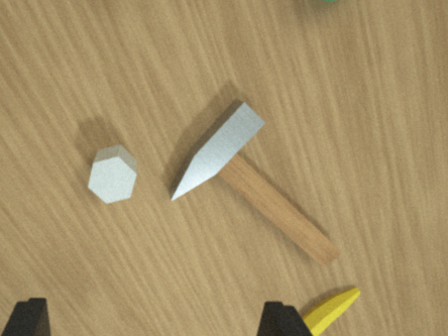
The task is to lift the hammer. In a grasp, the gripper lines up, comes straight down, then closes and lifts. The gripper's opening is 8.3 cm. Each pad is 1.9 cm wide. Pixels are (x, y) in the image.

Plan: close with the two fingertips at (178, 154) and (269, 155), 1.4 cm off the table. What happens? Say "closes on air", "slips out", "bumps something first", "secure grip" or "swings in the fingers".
secure grip
